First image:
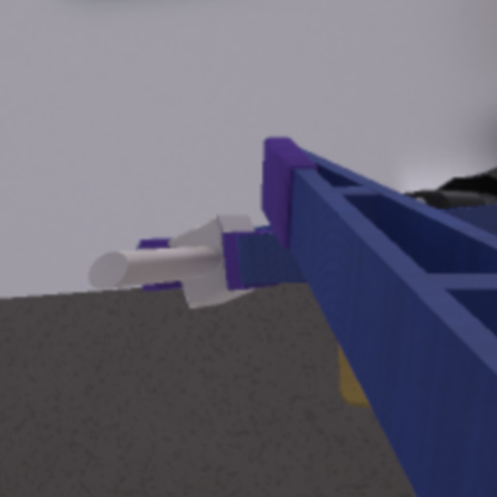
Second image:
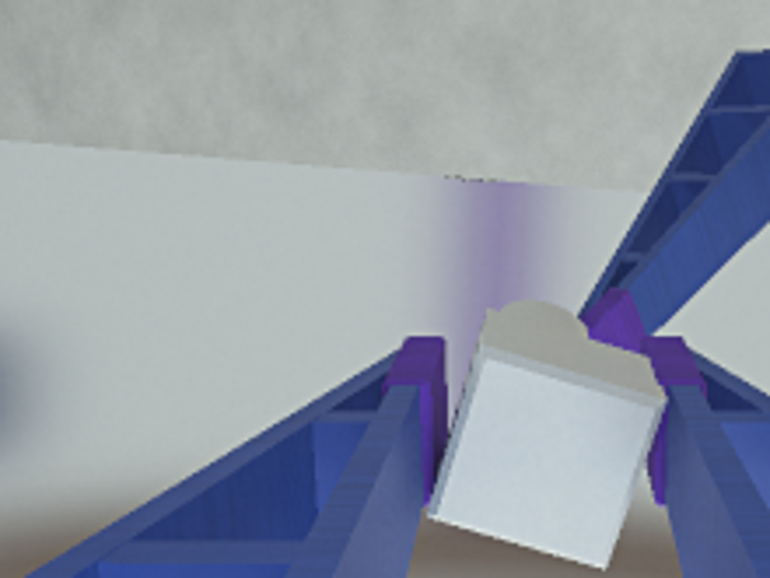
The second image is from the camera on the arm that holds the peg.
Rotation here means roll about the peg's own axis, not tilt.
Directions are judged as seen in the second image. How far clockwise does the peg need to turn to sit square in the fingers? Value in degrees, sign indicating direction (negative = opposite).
-18
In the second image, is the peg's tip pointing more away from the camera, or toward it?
Away
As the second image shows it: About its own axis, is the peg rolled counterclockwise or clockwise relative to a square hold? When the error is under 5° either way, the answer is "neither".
Clockwise
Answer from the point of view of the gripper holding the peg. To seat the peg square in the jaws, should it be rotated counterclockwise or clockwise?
Counterclockwise
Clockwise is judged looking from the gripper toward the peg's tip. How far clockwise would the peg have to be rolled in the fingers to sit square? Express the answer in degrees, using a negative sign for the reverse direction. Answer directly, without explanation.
-18
